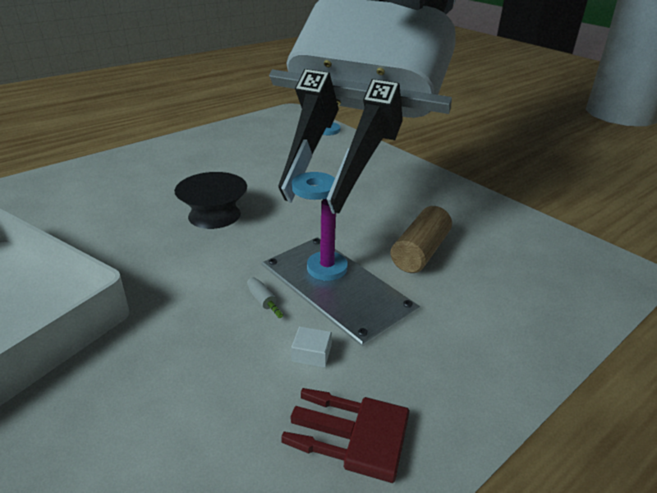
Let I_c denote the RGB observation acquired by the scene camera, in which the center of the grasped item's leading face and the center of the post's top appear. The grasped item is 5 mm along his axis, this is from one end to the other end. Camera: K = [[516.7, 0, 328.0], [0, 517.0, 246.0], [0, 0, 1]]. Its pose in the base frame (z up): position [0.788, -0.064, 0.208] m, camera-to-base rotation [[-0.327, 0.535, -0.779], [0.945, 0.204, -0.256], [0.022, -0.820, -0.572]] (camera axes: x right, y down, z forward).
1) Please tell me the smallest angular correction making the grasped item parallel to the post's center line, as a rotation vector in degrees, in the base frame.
[0, 0, 0]
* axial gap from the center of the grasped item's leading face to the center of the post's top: 10.2 mm
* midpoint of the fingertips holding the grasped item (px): (308, 201)
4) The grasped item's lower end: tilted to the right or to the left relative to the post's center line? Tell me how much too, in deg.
0°
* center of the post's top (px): (328, 201)
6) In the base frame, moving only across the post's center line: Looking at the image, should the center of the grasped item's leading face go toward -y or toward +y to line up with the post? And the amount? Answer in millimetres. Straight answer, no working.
7.0 mm +y
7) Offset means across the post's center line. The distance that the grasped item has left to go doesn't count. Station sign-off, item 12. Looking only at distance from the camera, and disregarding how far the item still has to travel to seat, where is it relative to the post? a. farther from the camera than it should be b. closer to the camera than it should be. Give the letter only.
b
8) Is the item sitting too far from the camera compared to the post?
No
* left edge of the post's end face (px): (321, 201)
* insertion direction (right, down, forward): [-0.02, 0.82, 0.57]
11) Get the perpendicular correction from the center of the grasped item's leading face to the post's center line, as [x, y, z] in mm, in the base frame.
[-5.7, 7.0, 0.0]
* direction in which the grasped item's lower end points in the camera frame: [-0.02, 0.82, 0.57]
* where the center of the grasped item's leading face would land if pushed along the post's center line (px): (314, 204)
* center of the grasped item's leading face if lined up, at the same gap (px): (329, 186)
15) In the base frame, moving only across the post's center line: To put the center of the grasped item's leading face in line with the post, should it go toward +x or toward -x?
-x
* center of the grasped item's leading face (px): (314, 189)
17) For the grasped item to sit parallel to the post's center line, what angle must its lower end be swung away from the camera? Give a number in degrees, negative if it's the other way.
0
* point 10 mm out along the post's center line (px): (329, 186)
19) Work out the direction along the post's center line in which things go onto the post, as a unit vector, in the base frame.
[0.00, 0.00, -1.00]
